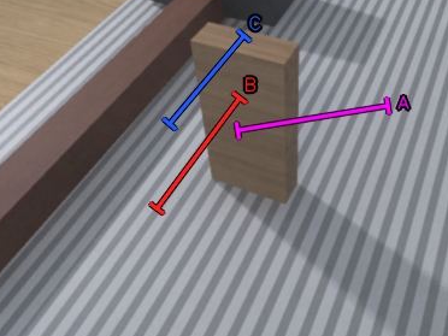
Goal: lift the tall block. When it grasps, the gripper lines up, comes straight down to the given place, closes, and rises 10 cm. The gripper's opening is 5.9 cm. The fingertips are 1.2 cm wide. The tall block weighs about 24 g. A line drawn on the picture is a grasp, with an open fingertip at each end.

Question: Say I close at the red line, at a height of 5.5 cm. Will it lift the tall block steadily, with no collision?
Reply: No
